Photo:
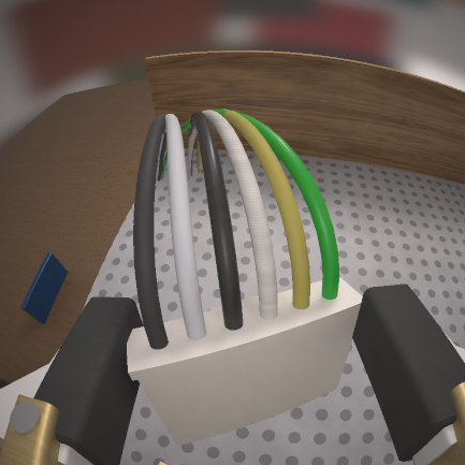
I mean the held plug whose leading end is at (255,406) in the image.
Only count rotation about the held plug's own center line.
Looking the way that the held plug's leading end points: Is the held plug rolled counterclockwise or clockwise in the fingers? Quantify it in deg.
20° counterclockwise
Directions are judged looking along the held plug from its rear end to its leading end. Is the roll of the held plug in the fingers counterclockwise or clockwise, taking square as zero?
counterclockwise
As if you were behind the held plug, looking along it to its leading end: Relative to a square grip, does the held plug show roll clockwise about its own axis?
no
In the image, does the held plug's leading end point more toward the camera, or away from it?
away
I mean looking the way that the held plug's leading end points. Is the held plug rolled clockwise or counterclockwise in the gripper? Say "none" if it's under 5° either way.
counterclockwise
